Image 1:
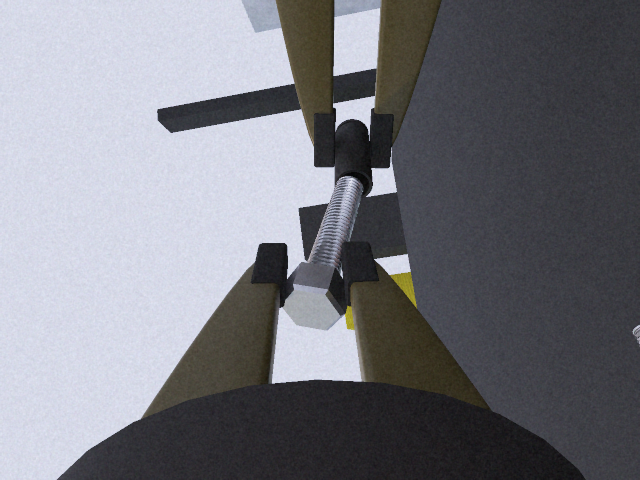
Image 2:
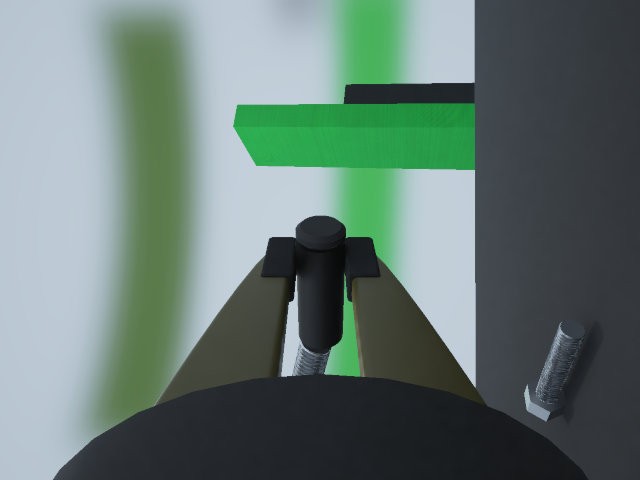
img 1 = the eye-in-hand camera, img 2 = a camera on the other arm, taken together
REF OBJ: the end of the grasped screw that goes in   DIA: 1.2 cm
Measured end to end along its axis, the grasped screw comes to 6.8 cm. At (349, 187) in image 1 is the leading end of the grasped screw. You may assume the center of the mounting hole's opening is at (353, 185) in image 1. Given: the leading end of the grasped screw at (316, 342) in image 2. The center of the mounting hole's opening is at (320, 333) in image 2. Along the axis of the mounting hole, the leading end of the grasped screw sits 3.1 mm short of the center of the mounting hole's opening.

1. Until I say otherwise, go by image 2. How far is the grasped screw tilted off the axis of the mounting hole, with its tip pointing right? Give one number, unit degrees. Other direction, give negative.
10.9
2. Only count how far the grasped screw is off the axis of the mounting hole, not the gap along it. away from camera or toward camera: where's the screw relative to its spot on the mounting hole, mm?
toward camera, 1.0 mm
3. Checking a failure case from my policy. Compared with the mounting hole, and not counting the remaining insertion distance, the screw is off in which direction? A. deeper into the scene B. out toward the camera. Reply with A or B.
B
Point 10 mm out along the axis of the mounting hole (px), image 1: (353, 199)
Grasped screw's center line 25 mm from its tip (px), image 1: (337, 224)
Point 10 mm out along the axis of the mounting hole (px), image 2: (320, 353)
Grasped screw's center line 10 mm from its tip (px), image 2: (311, 361)
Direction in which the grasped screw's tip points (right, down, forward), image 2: [0.19, -0.83, -0.52]
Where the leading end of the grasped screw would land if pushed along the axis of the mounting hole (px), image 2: (316, 335)
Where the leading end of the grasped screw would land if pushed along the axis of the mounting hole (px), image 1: (349, 183)
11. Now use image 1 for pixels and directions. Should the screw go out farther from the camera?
Yes
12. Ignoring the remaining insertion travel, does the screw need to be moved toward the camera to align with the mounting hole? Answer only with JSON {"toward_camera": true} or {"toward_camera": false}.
{"toward_camera": false}
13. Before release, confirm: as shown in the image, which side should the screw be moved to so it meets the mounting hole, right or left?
Right
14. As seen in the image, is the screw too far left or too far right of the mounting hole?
Too far left
